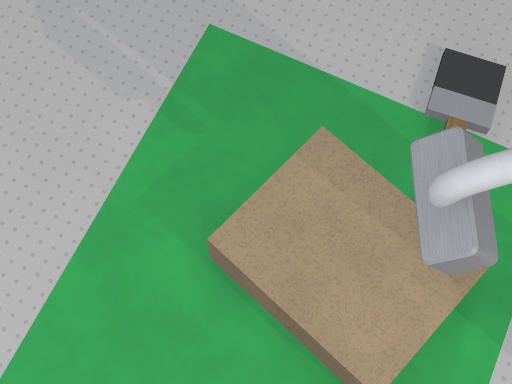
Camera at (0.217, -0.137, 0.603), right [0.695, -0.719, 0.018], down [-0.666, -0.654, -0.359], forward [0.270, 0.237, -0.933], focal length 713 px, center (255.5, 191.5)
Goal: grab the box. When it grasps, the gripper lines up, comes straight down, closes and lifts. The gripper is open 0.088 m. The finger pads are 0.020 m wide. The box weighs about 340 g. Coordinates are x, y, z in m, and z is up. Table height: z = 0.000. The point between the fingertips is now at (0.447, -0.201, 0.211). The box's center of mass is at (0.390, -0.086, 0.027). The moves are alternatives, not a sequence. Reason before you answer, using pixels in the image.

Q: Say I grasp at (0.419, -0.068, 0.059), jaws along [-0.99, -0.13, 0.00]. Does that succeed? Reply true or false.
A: Open fingertips: (325, 252) and (386, 171)
Their height above the table: 0.059 m
Way in: clear.
Between the pads: nothing. They close 0.004 m short of it.
Answer: false

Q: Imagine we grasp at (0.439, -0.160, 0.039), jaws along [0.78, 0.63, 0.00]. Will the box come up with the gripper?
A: Open fingertips: (453, 331) and (452, 226)
Their height above the table: 0.039 m
Way in: clear.
The fingers overlap it by 0.016 m from their tips.
They meet a corner or a slope.
That's too steep for friction to hold.
Answer: No
